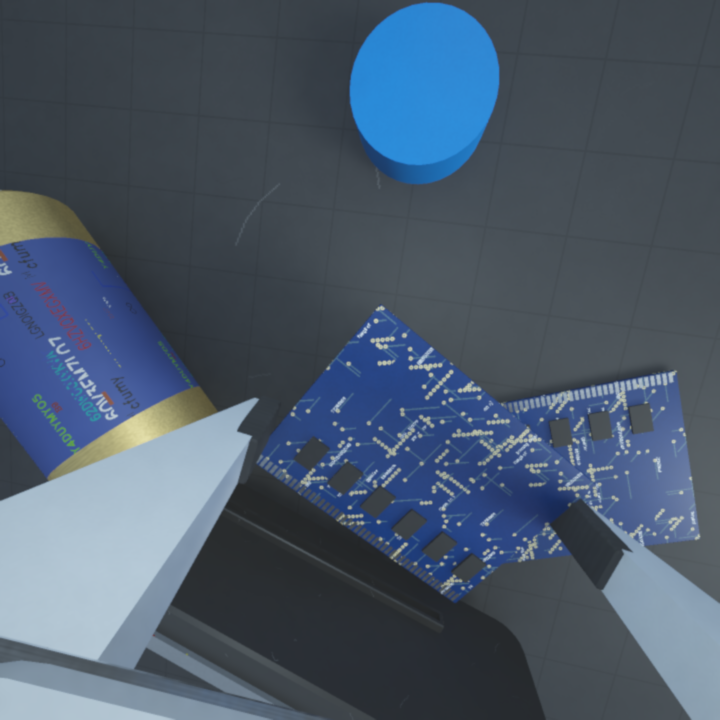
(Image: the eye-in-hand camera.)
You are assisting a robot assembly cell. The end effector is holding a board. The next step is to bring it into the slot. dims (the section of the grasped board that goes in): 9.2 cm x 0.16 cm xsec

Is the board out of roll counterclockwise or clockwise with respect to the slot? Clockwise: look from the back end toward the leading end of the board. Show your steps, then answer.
Across its leading end, its midline runs from [256, 462] to [449, 598]
Matched to the slot, that would run from [263, 452] to [452, 615]
So it's rolled about 9° counterclockwise
Answer: counterclockwise
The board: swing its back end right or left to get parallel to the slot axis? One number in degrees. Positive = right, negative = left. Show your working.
Leading end at [358, 533]
50 mm back along its center line: [457, 435]
If it were straight, that would be at [424, 412]
The difference has a component of 39.9 px right
At about 3.21 px/mm, that's 39.9 / 3.21 = 12.4 mm
Its back end leans asin(12.4 / 50) = 14° that way, so its leading end points left
Answer: -14
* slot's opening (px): [322, 554]
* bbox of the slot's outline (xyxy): [208, 492, 437, 620]
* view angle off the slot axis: 52°
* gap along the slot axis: 14.0 mm
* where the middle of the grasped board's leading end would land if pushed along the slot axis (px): [341, 564]
